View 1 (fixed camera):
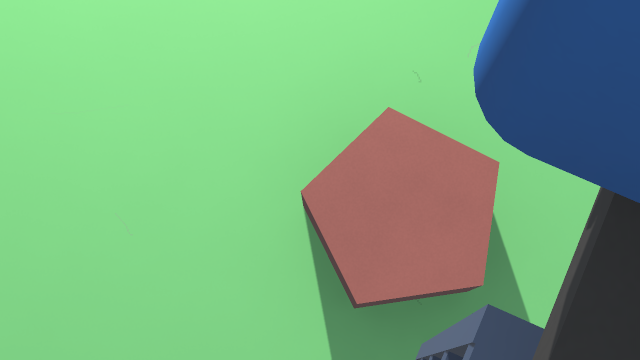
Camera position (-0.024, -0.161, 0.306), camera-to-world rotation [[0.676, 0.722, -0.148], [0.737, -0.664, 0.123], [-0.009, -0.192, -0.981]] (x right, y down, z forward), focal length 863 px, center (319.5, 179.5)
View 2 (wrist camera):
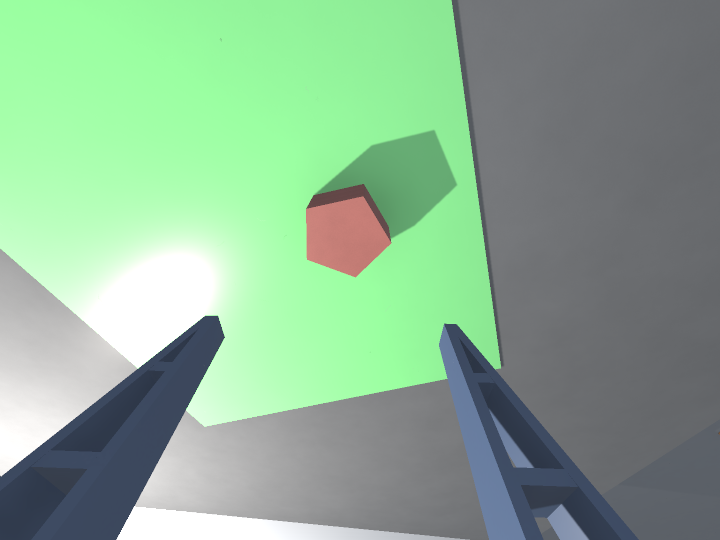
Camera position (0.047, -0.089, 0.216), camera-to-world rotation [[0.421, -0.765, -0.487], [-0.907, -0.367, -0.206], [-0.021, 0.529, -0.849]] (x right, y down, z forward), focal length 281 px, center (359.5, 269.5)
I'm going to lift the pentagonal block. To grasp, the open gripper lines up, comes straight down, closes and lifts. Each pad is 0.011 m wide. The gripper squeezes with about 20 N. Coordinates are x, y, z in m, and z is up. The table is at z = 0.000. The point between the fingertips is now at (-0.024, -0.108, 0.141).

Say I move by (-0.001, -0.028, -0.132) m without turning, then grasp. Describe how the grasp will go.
A finger hits the pentagonal block on the way in.

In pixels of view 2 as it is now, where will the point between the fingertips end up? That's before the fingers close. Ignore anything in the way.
(382, 223)
